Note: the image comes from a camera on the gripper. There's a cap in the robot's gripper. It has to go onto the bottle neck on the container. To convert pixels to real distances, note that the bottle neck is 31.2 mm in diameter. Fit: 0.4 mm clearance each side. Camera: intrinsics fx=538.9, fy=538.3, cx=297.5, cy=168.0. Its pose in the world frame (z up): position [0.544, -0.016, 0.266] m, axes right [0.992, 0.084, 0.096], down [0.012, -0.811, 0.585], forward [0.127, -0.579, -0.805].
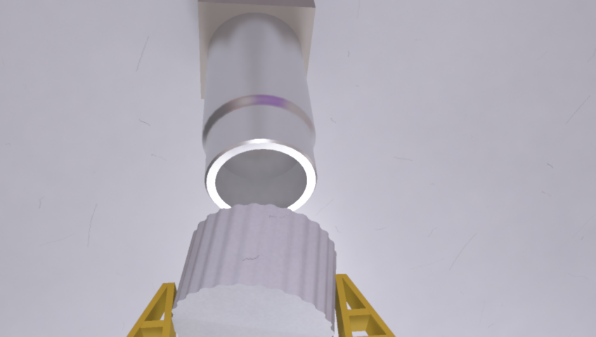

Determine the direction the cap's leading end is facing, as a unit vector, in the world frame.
[0.16, 0.14, -0.98]
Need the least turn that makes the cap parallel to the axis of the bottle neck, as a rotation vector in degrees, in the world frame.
[-1, 9, 1]
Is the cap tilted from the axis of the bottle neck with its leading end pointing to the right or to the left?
Right
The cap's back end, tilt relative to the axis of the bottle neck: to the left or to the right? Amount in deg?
Left, 9°
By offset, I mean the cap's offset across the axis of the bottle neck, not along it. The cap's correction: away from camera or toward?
Toward the camera.
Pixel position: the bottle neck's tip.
[261, 183]
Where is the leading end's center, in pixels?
[263, 252]
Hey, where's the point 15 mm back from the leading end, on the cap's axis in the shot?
[256, 304]
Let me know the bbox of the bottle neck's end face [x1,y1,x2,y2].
[207, 142, 315, 218]
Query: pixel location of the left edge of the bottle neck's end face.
[207, 186]
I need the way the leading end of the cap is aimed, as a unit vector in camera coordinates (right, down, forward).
[0.07, -0.69, 0.72]
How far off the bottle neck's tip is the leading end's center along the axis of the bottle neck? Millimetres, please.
22 mm
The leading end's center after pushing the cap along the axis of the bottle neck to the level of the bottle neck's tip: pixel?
[260, 188]
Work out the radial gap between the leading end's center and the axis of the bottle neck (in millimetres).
2 mm
